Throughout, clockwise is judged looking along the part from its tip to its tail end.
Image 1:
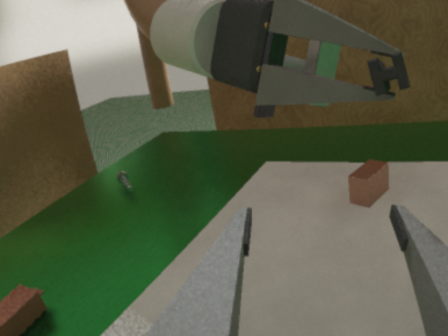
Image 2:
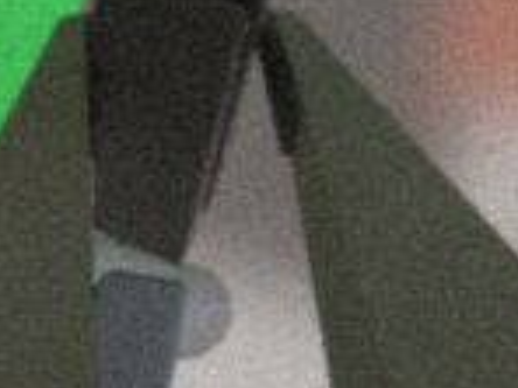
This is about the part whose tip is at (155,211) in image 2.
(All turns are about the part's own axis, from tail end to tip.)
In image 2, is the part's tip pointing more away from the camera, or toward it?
away

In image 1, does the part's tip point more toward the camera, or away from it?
toward

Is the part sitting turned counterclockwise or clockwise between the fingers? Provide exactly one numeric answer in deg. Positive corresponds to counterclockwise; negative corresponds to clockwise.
27
